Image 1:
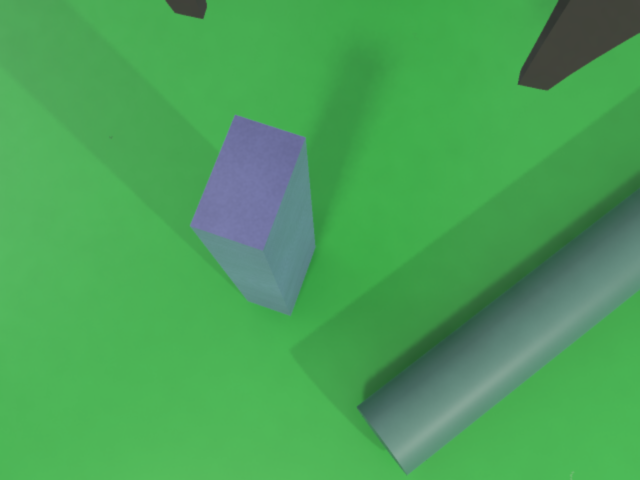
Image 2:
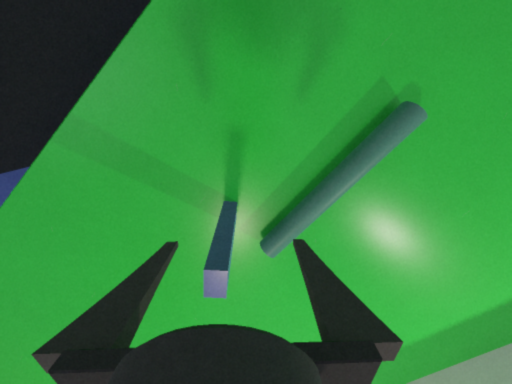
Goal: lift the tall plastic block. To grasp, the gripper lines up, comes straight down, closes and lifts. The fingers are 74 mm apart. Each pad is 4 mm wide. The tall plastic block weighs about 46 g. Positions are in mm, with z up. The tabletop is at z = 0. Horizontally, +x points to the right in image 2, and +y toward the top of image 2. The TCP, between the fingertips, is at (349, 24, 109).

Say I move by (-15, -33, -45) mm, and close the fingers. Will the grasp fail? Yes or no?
No

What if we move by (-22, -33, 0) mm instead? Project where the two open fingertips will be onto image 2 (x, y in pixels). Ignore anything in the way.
(155, 281) and (259, 278)

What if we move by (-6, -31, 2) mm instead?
(175, 281) and (281, 278)
